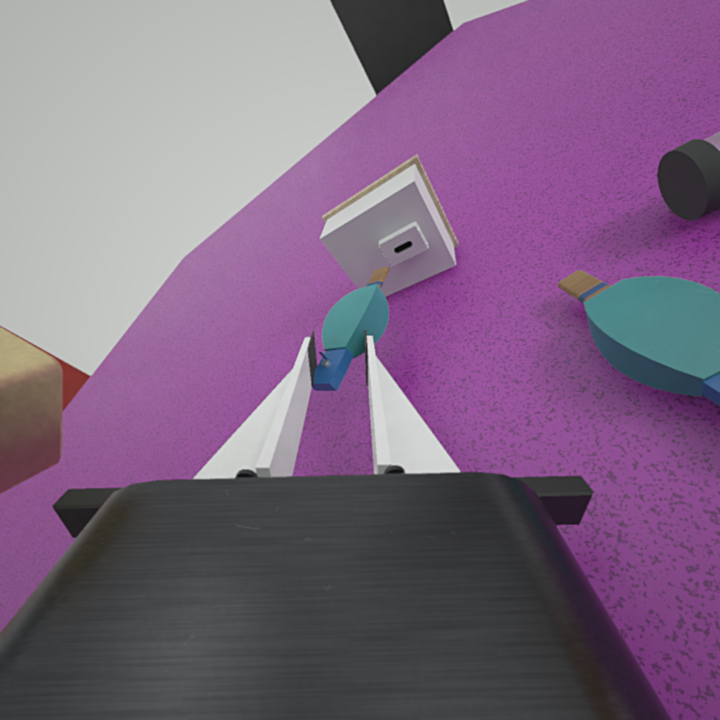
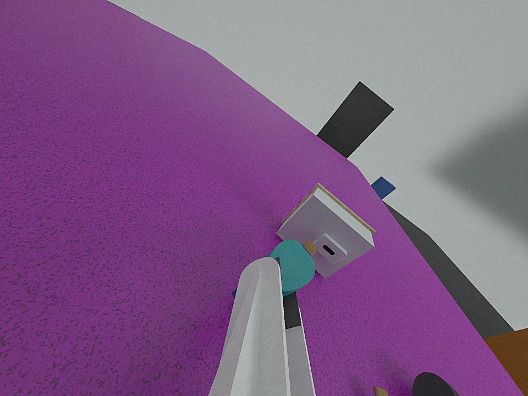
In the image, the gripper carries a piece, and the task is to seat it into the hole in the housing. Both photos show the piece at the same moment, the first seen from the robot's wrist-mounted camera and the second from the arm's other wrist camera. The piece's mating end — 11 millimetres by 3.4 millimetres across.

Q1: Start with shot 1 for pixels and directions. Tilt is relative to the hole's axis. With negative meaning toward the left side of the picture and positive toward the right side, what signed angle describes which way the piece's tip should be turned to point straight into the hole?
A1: -14°
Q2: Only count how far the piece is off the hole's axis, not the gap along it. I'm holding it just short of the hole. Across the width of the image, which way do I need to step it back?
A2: To the right.
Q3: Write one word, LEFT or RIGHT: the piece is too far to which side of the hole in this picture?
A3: LEFT
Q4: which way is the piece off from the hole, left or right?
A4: left
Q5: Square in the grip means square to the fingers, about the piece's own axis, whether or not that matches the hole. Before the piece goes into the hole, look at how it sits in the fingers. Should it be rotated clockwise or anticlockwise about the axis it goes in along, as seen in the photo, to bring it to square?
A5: It should be rotated clockwise.
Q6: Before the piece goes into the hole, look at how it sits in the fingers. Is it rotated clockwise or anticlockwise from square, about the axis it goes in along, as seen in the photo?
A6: It's rotated anticlockwise from square.
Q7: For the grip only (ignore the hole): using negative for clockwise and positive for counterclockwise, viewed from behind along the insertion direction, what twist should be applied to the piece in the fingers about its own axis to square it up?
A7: -34°
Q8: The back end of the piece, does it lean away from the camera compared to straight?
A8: Yes
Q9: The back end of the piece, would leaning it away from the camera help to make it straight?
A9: No
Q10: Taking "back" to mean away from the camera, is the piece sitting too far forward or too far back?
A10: too far back
